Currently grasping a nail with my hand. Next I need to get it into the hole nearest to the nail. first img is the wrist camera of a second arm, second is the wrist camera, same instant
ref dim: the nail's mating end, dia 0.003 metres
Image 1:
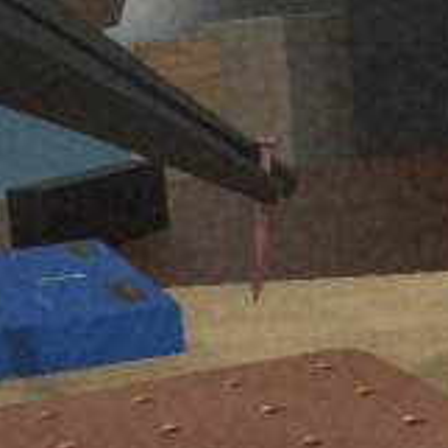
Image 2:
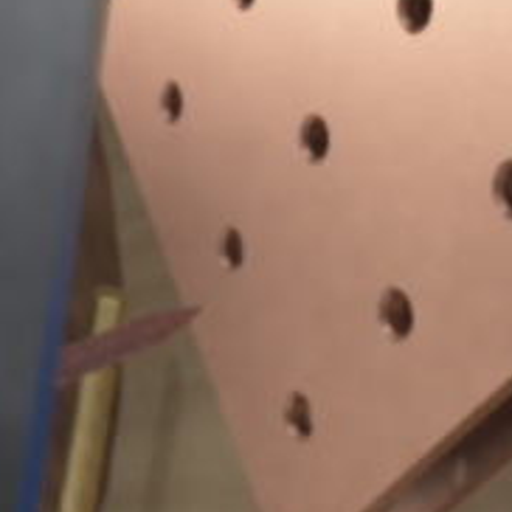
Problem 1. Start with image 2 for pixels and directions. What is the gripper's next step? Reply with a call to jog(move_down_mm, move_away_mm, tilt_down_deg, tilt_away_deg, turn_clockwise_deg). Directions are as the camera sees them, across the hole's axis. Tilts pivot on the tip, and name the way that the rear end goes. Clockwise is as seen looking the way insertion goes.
jog(2.3, -5.5, -16, -6, 0)
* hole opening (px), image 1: (237, 382)
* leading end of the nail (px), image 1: (255, 302)
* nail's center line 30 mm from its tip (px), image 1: (265, 158)
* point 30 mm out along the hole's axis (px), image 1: (226, 243)
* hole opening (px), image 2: (395, 314)
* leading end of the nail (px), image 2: (200, 309)
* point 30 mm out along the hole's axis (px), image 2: (112, 343)
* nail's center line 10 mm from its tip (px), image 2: (105, 348)
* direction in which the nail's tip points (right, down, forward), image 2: [0.87, -0.30, 0.39]
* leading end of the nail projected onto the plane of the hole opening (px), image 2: (357, 294)
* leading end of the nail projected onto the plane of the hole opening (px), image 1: (261, 385)
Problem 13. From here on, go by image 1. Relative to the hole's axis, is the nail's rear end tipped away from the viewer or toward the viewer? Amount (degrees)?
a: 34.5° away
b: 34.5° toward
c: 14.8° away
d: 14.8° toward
c
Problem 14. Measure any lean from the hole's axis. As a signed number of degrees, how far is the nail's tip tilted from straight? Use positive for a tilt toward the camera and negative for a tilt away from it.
+14.8°
